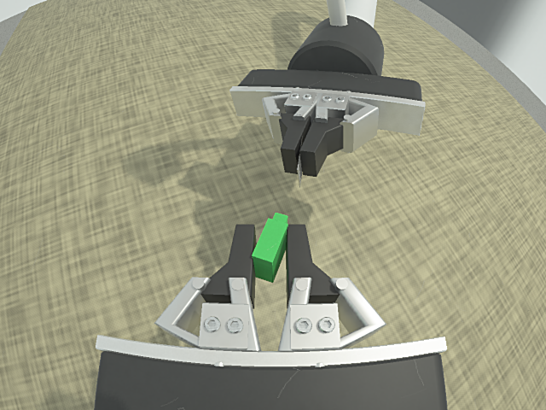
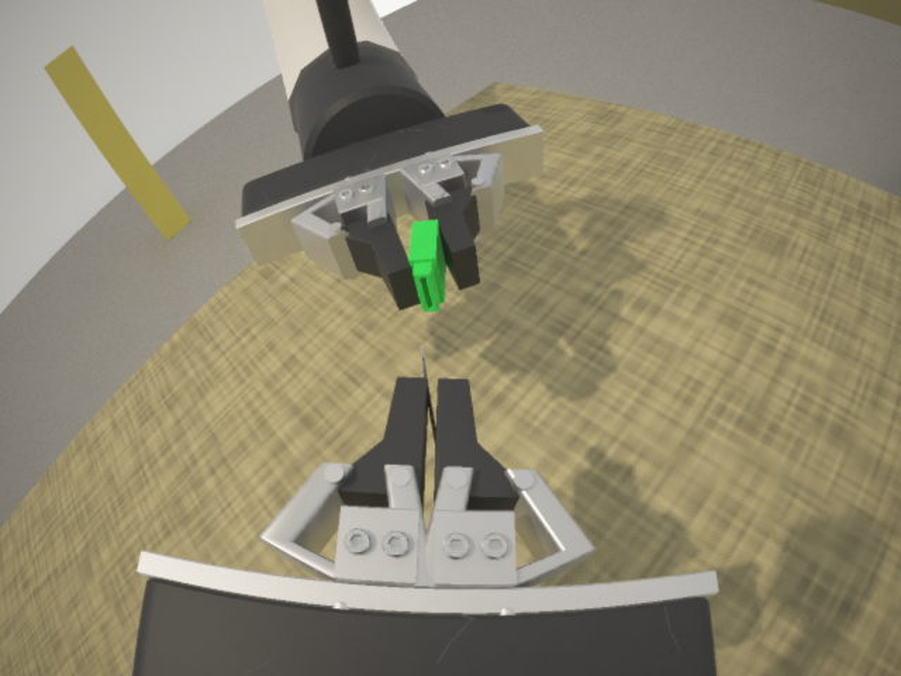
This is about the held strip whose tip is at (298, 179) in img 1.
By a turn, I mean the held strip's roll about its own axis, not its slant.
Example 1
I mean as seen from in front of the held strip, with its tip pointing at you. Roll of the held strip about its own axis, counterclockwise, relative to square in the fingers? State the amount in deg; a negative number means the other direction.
-1
